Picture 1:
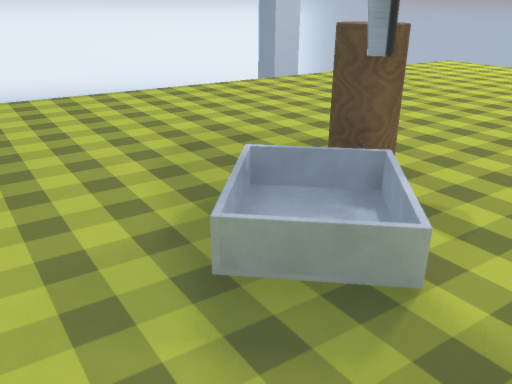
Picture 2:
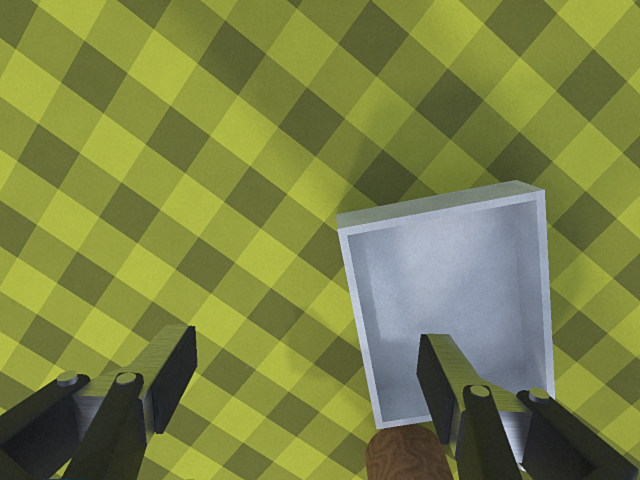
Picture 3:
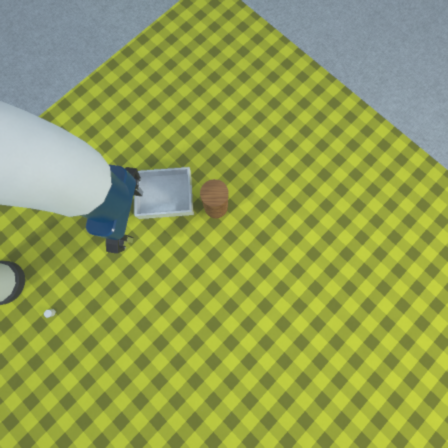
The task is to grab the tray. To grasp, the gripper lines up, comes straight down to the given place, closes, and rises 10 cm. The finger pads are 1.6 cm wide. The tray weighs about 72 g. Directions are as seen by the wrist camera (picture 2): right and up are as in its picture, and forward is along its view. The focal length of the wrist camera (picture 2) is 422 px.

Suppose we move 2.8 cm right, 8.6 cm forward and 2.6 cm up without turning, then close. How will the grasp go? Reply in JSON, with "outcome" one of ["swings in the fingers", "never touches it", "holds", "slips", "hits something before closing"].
{"outcome": "holds"}

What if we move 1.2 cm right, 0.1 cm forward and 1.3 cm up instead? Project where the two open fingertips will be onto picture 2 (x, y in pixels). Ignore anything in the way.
[232, 307] and [451, 315]

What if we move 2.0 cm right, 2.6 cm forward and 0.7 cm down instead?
[265, 346] and [453, 353]

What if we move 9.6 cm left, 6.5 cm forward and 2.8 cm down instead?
[41, 369] and [193, 374]

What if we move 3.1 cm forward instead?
[218, 325] and [400, 332]
